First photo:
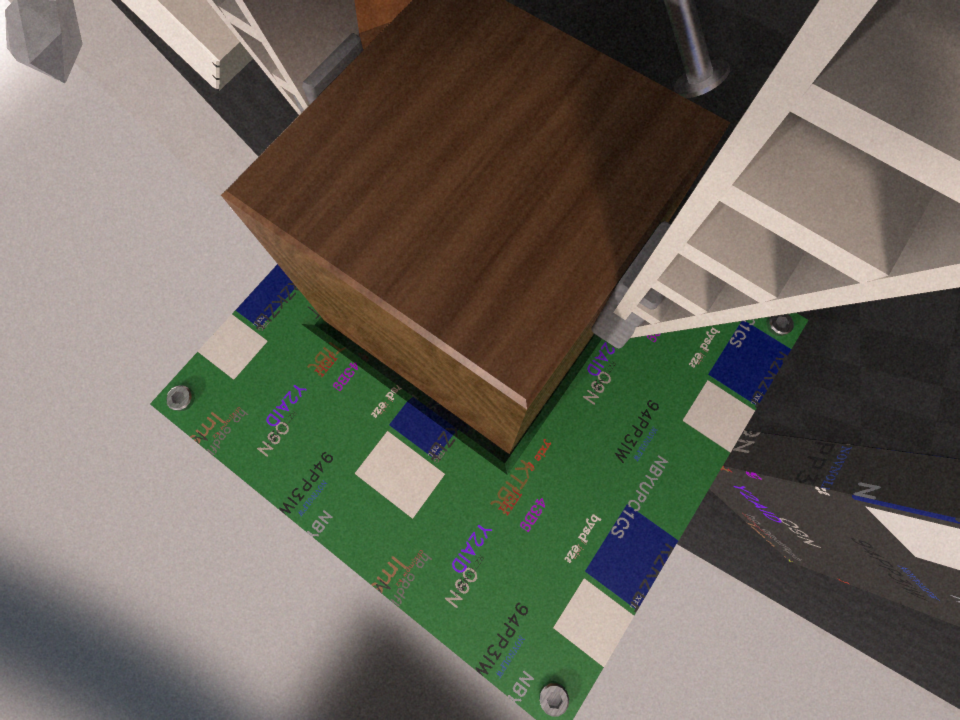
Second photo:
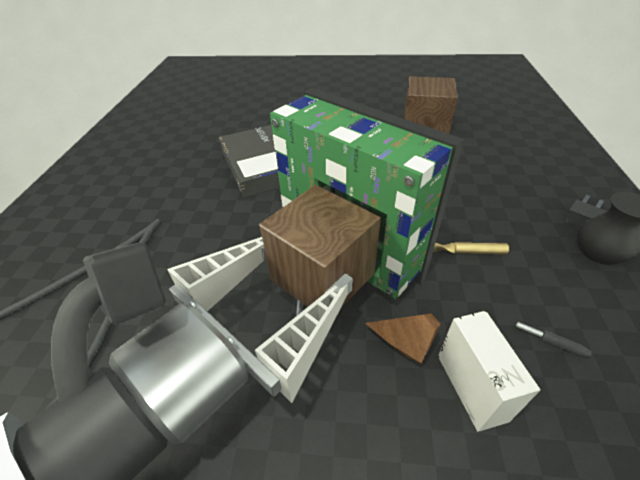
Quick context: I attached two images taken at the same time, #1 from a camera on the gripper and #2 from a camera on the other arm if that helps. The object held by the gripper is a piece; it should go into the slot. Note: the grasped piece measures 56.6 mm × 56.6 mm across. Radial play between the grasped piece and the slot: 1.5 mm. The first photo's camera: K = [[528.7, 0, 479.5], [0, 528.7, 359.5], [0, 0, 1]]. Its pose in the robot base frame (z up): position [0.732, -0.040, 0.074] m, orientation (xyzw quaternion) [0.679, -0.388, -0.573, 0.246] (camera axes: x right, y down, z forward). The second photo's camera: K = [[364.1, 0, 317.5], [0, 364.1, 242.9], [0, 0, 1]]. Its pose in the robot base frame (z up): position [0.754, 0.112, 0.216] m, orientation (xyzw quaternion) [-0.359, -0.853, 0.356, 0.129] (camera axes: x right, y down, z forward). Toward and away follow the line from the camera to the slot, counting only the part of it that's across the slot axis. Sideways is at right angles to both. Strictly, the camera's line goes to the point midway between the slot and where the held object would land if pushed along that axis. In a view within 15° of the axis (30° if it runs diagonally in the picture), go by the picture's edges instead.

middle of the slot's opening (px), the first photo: (477, 297)
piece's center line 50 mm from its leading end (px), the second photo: (299, 269)
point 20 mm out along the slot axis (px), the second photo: (330, 244)
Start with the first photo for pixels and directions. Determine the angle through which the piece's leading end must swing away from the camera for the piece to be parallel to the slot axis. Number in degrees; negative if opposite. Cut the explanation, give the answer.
0
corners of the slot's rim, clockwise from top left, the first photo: (453, 158), (638, 273), (505, 462), (311, 322)
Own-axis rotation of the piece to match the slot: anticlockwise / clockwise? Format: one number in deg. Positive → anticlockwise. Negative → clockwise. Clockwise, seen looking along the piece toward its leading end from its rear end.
0
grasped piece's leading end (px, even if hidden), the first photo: (482, 297)
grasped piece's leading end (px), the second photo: (346, 229)
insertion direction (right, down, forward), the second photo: [0.67, -0.55, 0.50]
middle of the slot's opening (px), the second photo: (347, 229)
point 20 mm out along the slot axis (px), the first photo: (476, 261)
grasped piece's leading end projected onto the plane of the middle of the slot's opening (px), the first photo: (482, 298)
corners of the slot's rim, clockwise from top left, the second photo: (316, 181), (385, 216), (377, 275), (318, 239)
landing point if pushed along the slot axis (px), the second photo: (346, 229)
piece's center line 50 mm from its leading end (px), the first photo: (480, 176)
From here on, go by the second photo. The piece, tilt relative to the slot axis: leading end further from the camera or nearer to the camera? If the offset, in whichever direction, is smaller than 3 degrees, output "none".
none
